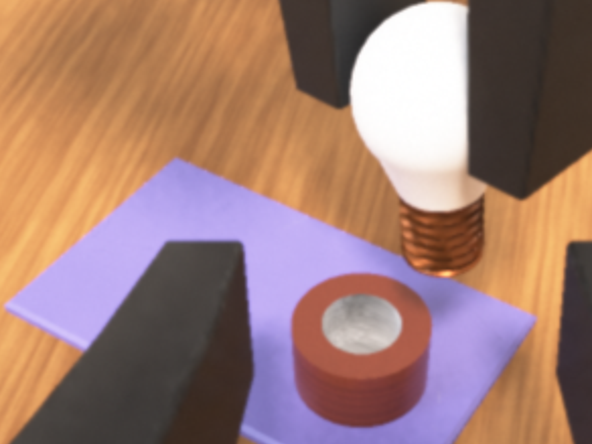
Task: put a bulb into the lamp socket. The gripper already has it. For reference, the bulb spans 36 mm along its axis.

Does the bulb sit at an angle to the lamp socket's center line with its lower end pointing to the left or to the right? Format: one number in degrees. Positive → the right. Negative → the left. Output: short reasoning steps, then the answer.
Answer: Lower end at [442, 252]
30 mm back along its center line: [437, 63]
If it were straight, that would be at [459, 74]
The difference has a component of 22.2 px to the left
At about 8.25 px/mm, that's 22.2 / 8.25 = 2.7 mm
Its tail end leans asin(2.7 / 30) = 5° that way, so its lower end points to the right
=> 5

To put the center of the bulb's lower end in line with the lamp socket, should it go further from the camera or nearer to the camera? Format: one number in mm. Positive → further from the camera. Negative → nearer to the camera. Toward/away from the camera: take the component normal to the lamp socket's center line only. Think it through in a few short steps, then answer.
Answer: Lower end at [442, 252], lamp socket at [361, 323]
Gap along the axis ≈ 21.9 mm
Pushed straight in, it lands at [433, 351]
Its miss has a component of 24.2 px nearer to the camera
Scale that way ≈ 4.74 px/mm
Offset = 24.2 / 4.74 = 5.1 mm
=> 5.1

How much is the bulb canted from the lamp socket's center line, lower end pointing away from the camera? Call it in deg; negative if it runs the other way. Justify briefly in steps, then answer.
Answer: If it were straight, the bulb would be seen about 46° from end-on
It's seen about 50° from end-on
Its tail end leans 50 - 46 = 4° further from the camera, so its lower end points nearer to the camera
=> -4
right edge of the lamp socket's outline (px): [401, 325]
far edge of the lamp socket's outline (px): [364, 294]
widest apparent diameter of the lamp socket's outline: 79 px
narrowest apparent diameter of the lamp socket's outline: 59 px
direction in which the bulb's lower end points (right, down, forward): [0.05, 0.71, 0.70]
